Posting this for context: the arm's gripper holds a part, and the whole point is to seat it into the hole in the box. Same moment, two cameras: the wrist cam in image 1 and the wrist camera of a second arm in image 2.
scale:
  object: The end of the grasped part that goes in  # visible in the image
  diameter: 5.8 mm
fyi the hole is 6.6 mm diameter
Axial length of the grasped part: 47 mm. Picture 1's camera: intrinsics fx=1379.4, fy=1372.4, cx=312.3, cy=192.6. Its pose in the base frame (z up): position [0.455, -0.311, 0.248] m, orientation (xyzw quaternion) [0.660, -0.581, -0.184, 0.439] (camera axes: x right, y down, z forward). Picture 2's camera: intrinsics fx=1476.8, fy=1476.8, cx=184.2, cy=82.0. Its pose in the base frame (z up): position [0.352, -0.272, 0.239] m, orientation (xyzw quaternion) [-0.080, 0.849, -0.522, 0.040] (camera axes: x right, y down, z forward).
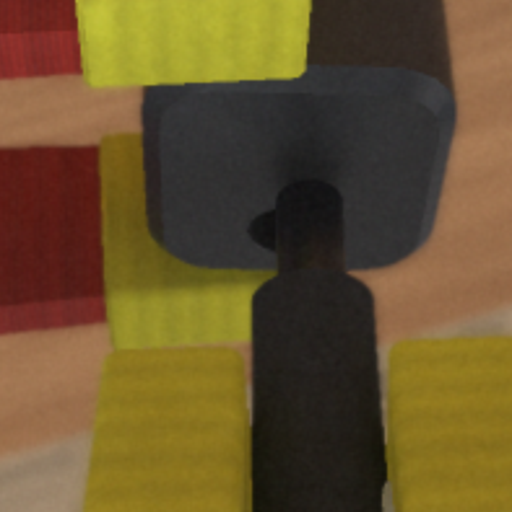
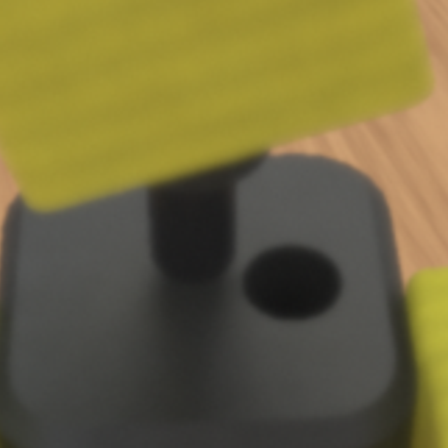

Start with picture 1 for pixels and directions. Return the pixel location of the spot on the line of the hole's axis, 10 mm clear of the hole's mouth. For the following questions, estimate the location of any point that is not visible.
(286, 324)
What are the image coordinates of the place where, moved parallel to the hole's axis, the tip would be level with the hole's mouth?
(308, 187)
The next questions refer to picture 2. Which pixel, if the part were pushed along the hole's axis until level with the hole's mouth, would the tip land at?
(193, 265)
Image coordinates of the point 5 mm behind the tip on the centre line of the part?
(192, 199)
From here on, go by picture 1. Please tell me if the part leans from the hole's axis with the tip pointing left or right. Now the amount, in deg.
0°
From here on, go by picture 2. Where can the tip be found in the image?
(193, 252)
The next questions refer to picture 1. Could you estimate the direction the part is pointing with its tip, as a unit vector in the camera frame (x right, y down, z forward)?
[-0.03, -0.79, 0.61]
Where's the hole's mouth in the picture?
(285, 231)
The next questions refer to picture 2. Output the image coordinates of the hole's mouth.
(291, 281)
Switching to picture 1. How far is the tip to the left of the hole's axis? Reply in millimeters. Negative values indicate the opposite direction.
-2.1
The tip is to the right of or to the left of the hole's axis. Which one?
right
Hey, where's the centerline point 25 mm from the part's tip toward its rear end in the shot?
(318, 463)
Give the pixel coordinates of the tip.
(308, 199)
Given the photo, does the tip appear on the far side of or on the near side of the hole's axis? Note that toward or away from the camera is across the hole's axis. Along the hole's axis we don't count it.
near side
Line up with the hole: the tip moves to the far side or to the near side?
far side
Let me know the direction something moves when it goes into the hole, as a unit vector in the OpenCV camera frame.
[-0.02, -0.78, 0.62]
